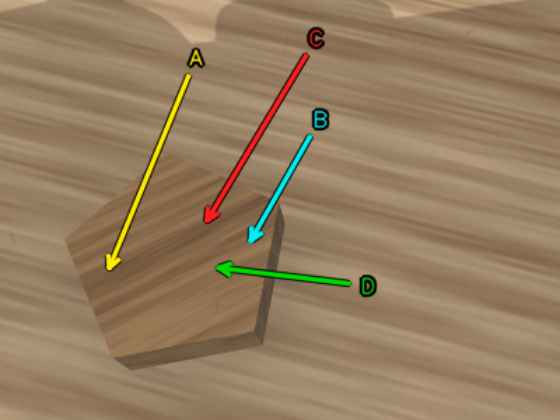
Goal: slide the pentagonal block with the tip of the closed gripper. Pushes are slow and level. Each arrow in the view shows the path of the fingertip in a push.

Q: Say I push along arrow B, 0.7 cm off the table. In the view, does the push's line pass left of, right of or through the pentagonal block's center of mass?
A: Right of it

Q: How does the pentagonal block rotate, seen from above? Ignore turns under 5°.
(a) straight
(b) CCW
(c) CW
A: c
